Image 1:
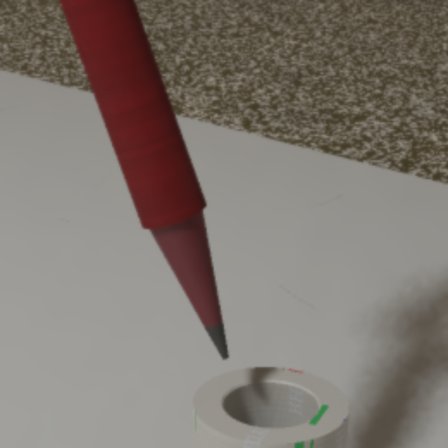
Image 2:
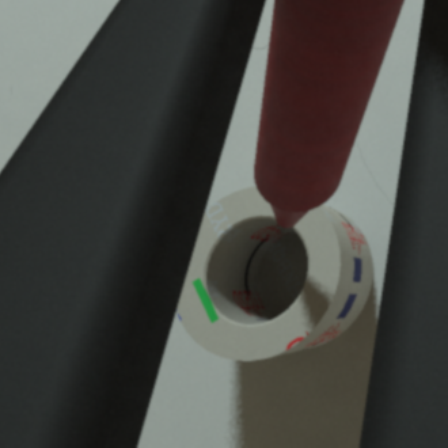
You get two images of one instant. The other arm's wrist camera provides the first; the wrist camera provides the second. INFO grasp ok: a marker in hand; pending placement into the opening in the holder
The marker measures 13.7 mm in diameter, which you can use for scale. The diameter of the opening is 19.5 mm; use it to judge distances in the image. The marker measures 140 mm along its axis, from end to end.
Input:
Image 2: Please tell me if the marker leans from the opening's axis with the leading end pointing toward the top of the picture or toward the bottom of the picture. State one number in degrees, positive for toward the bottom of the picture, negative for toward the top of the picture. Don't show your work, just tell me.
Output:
16

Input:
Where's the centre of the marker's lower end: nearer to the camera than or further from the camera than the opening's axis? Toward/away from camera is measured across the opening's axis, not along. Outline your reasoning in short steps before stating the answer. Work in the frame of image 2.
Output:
Image 2: leading end at (284, 230), opening at (256, 269)
Image 1: leading end at (225, 358), opening at (270, 403)
Let g be the gap along the axis, d the offset away from image 2's camera, and s the offset downward in image 2
s ≈ -7.9 mm
In image 2 it looks -3.3 mm out along the axis: 0.28 g + 0.96 d + 0.07 s = -3.3
In image 1 it looks 8.7 mm out along the axis: 0.88 g - 0.43 d + 0.21 s = 8.7
Solving: g = 9.1 mm, d = -5.5 mm
=> nearer

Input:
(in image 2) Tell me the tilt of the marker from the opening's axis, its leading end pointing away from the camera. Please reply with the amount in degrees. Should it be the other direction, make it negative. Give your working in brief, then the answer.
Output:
Leading end at (284, 230)
50 mm back along its center line: (309, 123)
If it were straight, that would be at (189, 202)
The difference has a component of 84.0 px nearer to the camera
At about 7.15 px/mm, that's 84.0 / 7.15 = 11.7 mm
Its rear end leans asin(11.7 / 50) = 14° that way, so its leading end points further from the camera
=> 14
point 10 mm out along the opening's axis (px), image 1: (272, 359)
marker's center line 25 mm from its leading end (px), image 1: (185, 246)
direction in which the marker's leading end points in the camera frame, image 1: [0.32, 0.93, 0.19]
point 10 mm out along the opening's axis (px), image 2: (241, 268)
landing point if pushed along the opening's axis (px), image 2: (296, 233)
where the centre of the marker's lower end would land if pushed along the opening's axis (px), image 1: (224, 397)

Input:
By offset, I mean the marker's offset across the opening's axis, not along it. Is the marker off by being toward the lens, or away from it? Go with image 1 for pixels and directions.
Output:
Away from the lens, 1.6 mm.
